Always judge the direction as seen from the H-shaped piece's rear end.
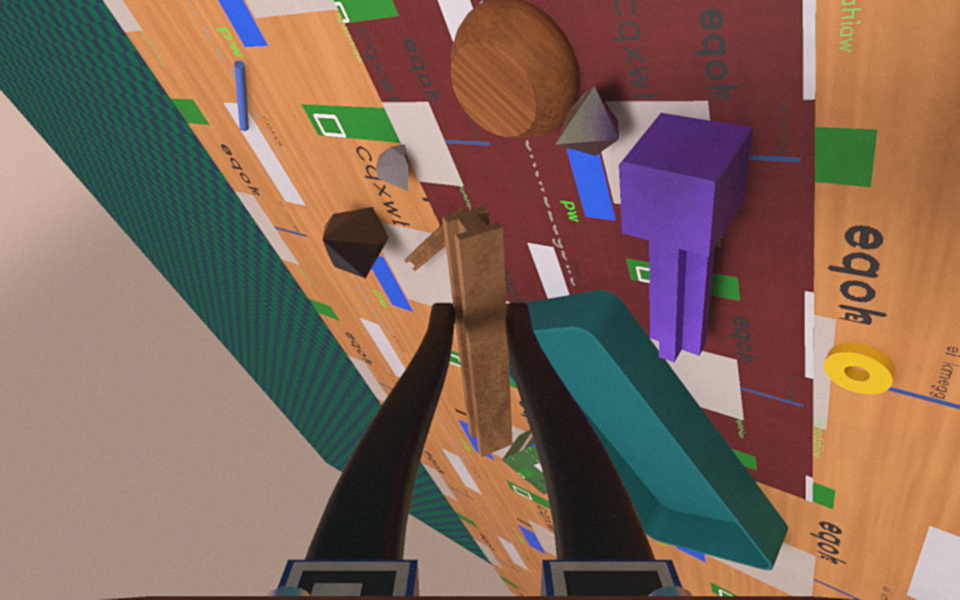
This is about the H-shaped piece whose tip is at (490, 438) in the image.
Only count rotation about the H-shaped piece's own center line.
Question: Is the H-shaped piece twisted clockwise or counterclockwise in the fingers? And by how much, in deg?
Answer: Counterclockwise, 23.2°

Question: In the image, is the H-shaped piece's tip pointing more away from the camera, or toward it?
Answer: Away
